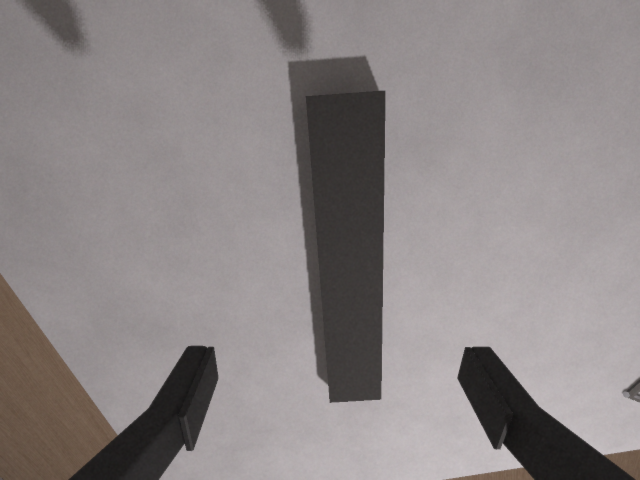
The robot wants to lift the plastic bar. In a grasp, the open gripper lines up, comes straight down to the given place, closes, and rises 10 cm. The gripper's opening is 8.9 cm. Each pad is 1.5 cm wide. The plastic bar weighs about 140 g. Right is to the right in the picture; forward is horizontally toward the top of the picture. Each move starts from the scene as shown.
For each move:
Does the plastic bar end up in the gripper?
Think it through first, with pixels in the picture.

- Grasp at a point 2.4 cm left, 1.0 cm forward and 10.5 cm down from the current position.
Open fingertips: (224, 230) and (359, 231)
Their height above the table: 0.7 cm
Way in: a finger hits the plastic bar at (365, 226).
Answer: No.

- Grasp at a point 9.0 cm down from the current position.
Open fingertips: (257, 253) and (399, 254)
Their height above the table: 2.2 cm
Way in: clear.
Between the pads: nothing. They close 0.5 cm short of it.
Answer: No.
